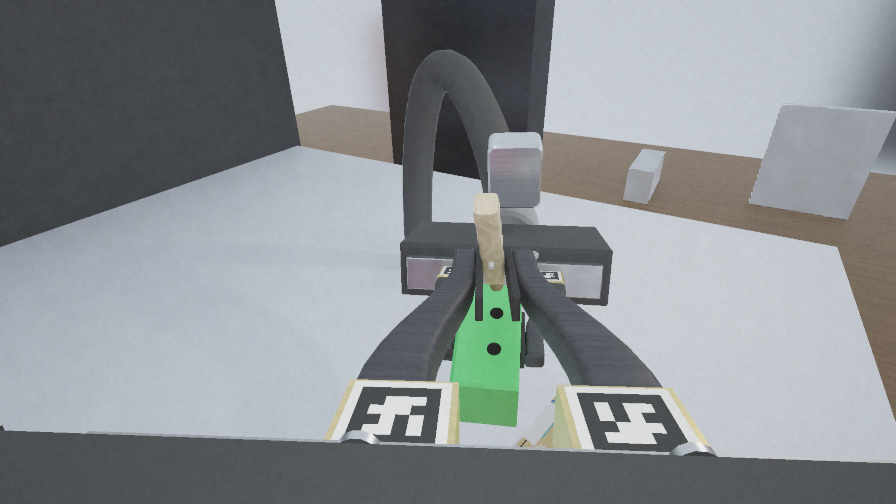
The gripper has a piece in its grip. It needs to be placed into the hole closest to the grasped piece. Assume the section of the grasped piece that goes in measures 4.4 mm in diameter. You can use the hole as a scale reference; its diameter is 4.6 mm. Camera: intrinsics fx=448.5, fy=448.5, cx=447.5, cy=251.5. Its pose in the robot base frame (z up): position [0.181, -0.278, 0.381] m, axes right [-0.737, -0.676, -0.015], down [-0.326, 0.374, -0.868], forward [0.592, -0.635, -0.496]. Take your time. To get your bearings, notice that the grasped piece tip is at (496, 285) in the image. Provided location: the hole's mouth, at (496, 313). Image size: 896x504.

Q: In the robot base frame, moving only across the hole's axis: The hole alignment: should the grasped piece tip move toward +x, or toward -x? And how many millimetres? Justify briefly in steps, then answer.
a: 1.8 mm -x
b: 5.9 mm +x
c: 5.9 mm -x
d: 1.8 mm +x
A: Move to the right ≈ -0.1 mm, along [-0.79, -0.61, 0.05]
Move further from the camera ≈ -3.1 mm, along [0.59, -0.73, 0.35]
x: -0.1 × -0.79 + -3.1 × 0.59 = -1.8 mm
Final answer: a

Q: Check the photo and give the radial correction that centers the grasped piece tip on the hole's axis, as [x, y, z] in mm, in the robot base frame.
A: [-1.7, 2.3, -1.1]

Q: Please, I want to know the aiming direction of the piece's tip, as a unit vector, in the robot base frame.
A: [0.22, -0.44, -0.87]

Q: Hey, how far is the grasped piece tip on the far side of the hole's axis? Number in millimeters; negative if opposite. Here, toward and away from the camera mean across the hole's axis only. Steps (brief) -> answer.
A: Tip at (496, 285), hole at (496, 313)
Gap along the axis ≈ 11.5 mm
Pushed straight in, it lands at (496, 305)
Its miss has a component of 7.6 px further from the camera
Scale that way ≈ 2.51 px/mm
Offset = 7.6 / 2.51 = 3.0 mm
Final answer: 3.0

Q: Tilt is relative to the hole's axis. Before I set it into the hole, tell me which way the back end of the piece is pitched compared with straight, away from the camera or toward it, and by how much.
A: Toward the camera by 9°

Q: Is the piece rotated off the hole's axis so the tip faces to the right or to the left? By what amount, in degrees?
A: right, 3 degrees

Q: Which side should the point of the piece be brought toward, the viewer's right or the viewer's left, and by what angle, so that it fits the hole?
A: The viewer's left, 3°

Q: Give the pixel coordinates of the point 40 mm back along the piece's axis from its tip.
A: (486, 212)

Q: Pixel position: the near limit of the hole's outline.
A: (496, 319)

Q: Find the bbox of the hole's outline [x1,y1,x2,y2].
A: [489, 307, 503, 318]

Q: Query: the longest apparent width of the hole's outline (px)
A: 14 px

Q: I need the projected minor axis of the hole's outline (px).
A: 12 px

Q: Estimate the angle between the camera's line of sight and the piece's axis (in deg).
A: 27 degrees

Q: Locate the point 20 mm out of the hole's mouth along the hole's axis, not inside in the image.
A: (495, 277)

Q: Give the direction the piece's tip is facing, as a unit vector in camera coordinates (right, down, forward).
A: [0.15, 0.51, 0.84]
